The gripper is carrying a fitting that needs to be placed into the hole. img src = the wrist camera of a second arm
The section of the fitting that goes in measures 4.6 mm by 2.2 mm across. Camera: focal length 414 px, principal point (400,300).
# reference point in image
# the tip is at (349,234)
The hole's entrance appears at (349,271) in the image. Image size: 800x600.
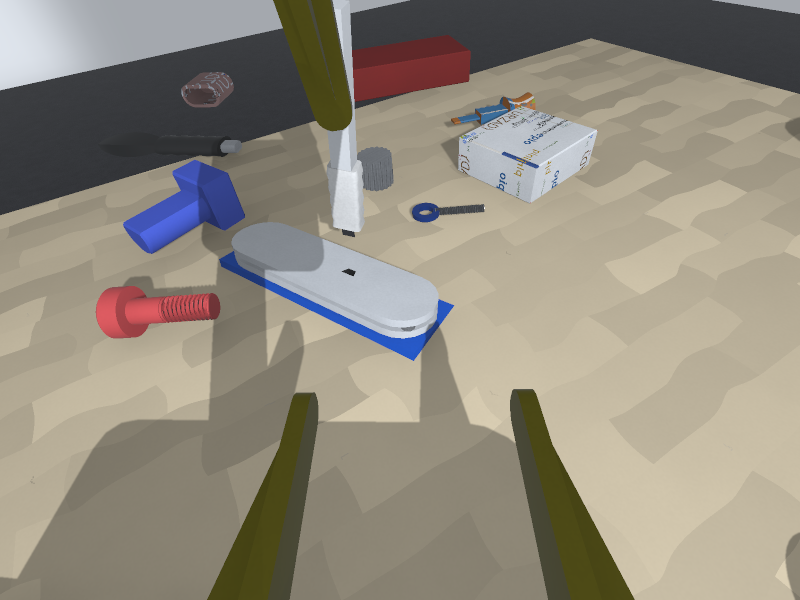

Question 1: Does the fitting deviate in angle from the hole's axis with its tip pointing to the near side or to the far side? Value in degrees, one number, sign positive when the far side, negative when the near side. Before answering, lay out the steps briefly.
If it were straight, the fitting would be seen about 59° from end-on
It's seen about 46° from end-on
Its tail end leans 59 - 46 = 13° to the near side, so its tip points to the far side
So: +13

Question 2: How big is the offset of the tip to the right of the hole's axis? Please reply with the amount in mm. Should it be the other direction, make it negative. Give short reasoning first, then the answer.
Tip at (349,234), hole at (349,271)
Gap along the axis ≈ 16.9 mm
Pushed straight in, it lands at (353,272)
Its miss has a component of 3.2 px right
Scale that way ≈ 2.64 px/mm
Offset = 3.2 / 2.64 = 1.2 mm
So: +1.2

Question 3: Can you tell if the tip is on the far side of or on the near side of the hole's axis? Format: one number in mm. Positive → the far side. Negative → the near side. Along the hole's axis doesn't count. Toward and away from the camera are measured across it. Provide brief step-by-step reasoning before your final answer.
Tip at (349,234), hole at (349,271)
Gap along the axis ≈ 16.9 mm
Pushed straight in, it lands at (353,272)
Its miss has a component of 0.8 px to the near side
Scale that way ≈ 1.55 px/mm
Offset = 0.8 / 1.55 = 0.5 mm
So: -0.5

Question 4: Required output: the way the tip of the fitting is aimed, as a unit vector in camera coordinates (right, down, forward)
[-0.04, 0.60, 0.80]

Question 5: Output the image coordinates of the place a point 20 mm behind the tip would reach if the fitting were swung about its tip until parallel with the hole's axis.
(345,180)

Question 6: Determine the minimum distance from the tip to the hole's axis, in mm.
1.3
